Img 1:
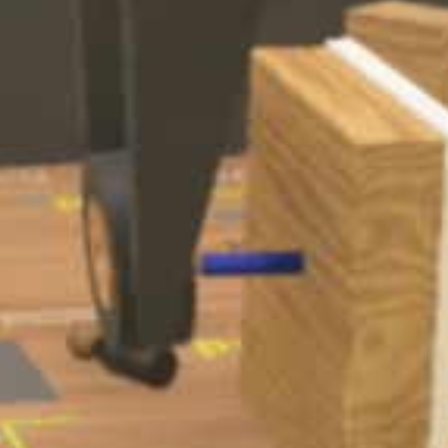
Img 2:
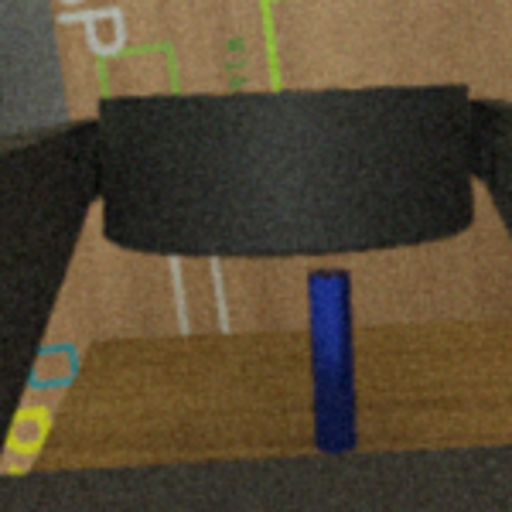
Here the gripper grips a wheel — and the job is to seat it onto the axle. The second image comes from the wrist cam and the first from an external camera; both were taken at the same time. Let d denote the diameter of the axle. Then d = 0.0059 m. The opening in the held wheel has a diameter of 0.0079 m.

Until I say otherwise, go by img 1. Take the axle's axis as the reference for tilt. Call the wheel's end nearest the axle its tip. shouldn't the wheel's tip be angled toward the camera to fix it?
no
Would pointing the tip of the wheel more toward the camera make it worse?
Yes
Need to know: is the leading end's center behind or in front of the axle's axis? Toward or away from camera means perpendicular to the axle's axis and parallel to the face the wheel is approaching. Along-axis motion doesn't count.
In front
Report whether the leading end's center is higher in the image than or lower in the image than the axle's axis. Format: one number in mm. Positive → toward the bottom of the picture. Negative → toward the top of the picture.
-4.9
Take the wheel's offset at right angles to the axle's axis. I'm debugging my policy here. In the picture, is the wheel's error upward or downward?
Upward
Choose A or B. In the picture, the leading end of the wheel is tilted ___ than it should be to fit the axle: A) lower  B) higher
B
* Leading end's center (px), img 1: [175, 245]
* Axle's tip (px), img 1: [201, 265]
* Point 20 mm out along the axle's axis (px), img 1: [117, 268]
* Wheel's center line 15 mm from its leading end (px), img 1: [112, 253]
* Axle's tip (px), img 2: [329, 273]
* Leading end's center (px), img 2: [289, 231]
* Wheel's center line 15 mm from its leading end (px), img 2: [284, 113]
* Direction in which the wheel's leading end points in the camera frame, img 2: [0.04, 1.00, 0.02]
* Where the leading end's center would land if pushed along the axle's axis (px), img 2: [291, 288]
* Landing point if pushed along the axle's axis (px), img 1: [207, 244]
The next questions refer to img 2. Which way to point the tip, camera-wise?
Away from the camera.
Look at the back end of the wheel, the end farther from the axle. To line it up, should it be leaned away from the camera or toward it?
Toward it
